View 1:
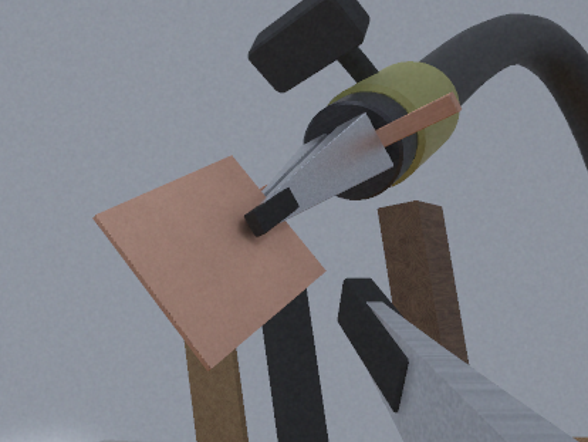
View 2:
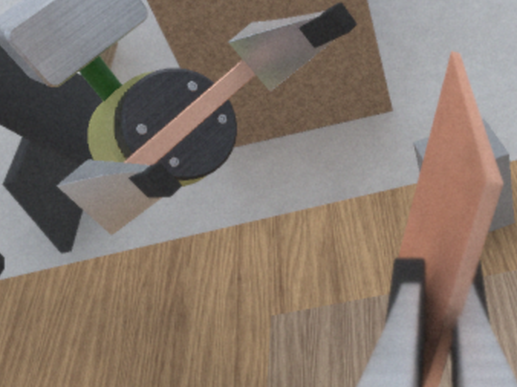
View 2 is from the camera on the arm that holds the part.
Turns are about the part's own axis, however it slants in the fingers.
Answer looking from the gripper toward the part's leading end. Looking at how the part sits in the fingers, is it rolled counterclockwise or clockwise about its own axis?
clockwise

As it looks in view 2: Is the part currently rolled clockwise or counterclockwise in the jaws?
clockwise

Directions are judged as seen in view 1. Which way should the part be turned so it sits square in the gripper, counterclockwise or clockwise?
clockwise
